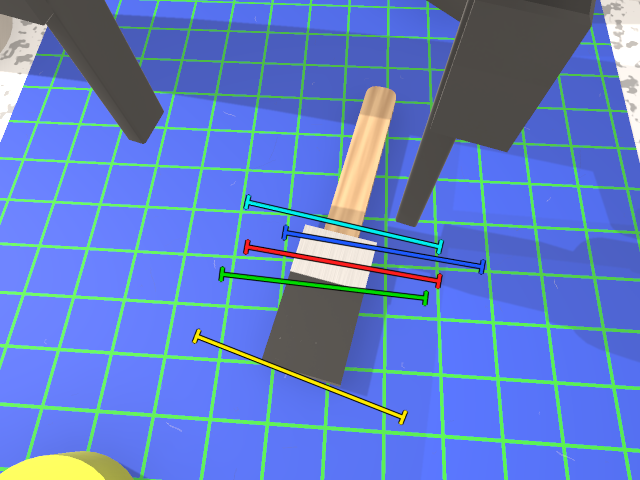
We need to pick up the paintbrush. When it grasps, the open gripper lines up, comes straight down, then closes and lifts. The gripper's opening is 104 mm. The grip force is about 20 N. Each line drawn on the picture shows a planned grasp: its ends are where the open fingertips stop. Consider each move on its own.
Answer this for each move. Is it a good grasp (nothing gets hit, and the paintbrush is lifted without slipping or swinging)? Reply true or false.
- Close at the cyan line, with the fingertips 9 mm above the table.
true
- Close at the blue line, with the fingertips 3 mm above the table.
true
